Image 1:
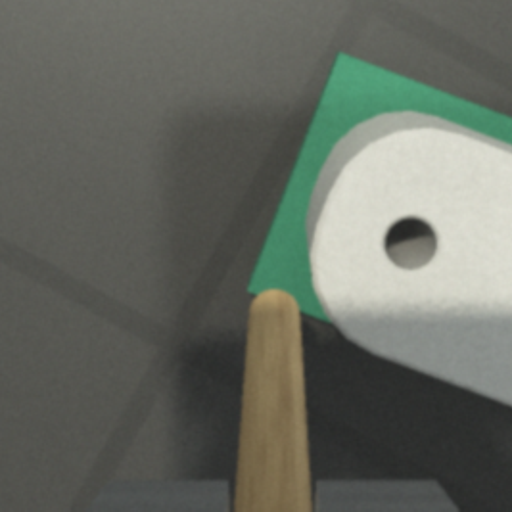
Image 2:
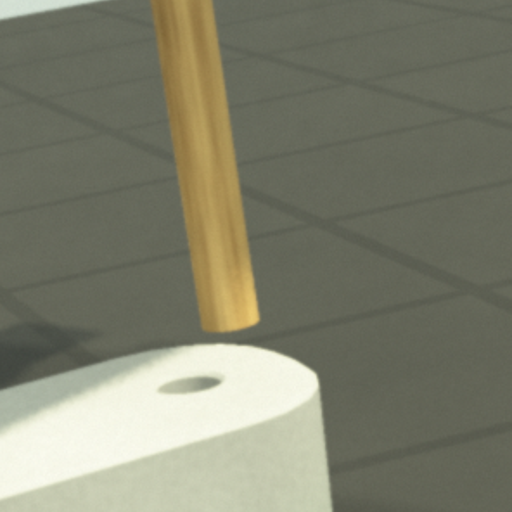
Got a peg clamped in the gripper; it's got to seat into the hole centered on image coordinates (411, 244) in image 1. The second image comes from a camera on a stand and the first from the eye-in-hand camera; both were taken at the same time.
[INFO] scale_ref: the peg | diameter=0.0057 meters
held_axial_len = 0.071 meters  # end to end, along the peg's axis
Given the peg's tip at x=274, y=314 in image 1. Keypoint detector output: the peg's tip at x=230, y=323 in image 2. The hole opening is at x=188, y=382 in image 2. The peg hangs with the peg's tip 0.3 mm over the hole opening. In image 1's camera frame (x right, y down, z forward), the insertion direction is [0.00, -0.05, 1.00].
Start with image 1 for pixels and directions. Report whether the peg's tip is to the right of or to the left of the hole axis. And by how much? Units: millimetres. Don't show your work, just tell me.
left, 16.9 mm
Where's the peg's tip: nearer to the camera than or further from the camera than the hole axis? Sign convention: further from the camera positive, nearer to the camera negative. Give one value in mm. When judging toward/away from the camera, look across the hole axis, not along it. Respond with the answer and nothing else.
3.9
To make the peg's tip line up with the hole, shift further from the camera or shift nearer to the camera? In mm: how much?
nearer, 3.9 mm
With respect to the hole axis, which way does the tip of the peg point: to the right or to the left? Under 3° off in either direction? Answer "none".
none
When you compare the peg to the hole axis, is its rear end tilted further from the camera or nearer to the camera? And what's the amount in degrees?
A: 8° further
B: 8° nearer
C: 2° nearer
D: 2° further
D
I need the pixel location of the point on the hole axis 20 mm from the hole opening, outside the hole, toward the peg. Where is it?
x=438, y=293
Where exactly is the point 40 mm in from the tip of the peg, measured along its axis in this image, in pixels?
x=273, y=493
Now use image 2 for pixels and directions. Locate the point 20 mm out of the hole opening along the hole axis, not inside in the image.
x=160, y=166
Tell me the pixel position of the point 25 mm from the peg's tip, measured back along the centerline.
x=191, y=68
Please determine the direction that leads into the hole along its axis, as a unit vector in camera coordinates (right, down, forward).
[0.14, 0.92, 0.38]
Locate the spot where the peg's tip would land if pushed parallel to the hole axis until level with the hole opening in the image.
x=230, y=326
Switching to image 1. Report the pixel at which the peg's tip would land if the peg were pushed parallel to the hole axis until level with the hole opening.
x=274, y=313
